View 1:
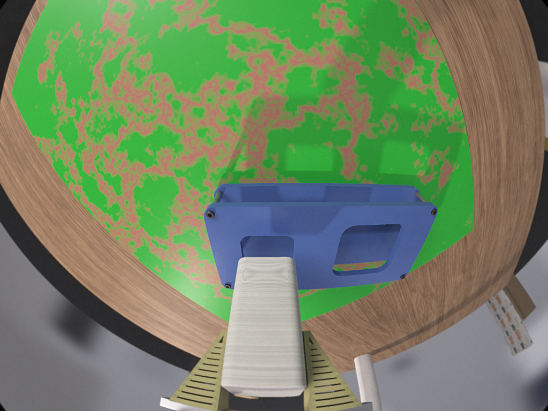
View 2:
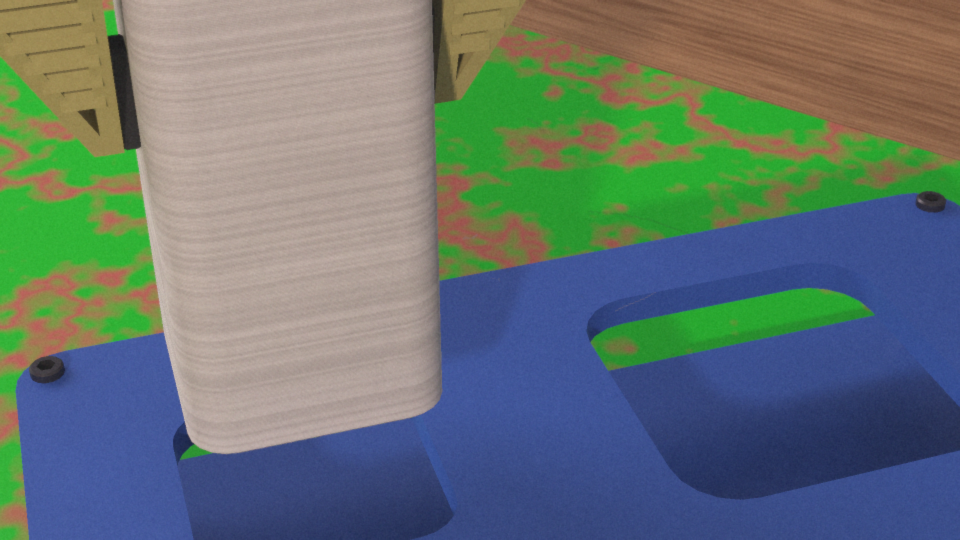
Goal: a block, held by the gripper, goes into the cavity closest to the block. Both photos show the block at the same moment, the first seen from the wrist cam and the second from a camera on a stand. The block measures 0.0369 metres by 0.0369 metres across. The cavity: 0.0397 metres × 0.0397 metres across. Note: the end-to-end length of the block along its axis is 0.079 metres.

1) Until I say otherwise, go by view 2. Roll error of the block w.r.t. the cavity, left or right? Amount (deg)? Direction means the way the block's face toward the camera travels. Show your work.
Across its leading end, its midline runs from [181, 385] to [413, 341]
Matched to the cavity, that would run from [181, 385] to [413, 341]
So it's rolled about 0°
Answer: 0 degrees
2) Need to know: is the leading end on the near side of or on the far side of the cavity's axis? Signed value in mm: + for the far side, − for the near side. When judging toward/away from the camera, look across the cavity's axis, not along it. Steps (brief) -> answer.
View 2: leading end at [299, 362], cavity at [311, 469]
View 1: leading end at [267, 274], cavity at [268, 255]
Let g be the gap along the axis, d the offset away from view 2's camera, and s the offset to the right in view 2
s ≈ -0.1 mm
In view 2 it looks 15.9 mm out along the axis: 0.75 g + 0.66 d = 15.9
In view 1 it looks 13.1 mm out along the axis: 0.71 g - 0.7 d + 0.06 s = 13.1
Solving: g = 19.9 mm, d = 1.5 mm
Answer: 1.5
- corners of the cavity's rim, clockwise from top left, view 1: [239, 235], [295, 235], [292, 272], [244, 272]
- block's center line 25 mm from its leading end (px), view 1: [266, 305]
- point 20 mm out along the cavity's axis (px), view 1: [267, 276]
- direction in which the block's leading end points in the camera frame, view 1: [0.00, -0.52, 0.85]
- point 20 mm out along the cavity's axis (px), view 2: [301, 368]
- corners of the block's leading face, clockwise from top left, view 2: [165, 318], [384, 279], [445, 410], [200, 460]
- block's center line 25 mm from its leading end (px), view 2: [286, 221]
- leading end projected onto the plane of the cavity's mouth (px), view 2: [309, 463]
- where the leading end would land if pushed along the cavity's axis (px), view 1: [268, 254]
